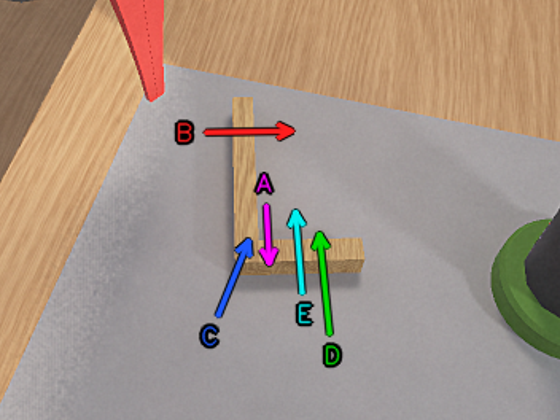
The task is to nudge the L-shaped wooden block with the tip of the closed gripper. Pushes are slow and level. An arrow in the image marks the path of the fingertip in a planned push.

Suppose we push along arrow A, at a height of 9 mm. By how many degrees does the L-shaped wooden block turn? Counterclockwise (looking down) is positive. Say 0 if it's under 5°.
0
